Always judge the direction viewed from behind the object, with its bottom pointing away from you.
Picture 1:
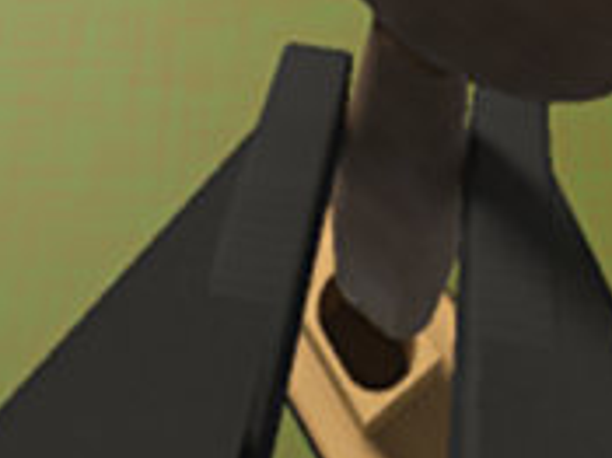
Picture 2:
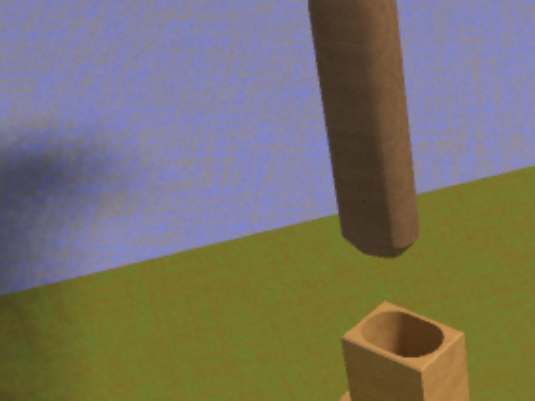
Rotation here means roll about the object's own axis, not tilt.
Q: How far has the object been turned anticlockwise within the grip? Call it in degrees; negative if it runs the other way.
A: -30.1
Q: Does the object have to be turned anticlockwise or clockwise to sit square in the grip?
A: anticlockwise
